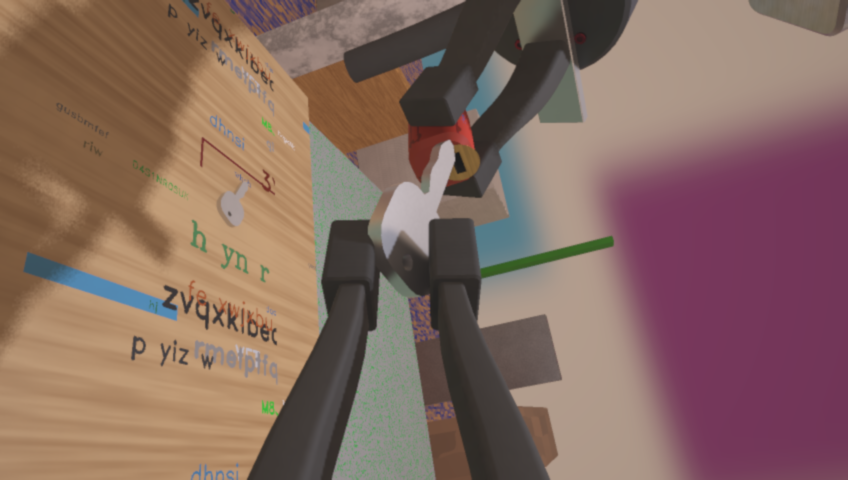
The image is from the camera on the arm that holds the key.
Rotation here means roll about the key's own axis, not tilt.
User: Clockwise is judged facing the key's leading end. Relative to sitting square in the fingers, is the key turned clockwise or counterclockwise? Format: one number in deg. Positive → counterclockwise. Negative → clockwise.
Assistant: -30
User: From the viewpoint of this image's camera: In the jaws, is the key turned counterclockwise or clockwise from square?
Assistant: Counterclockwise
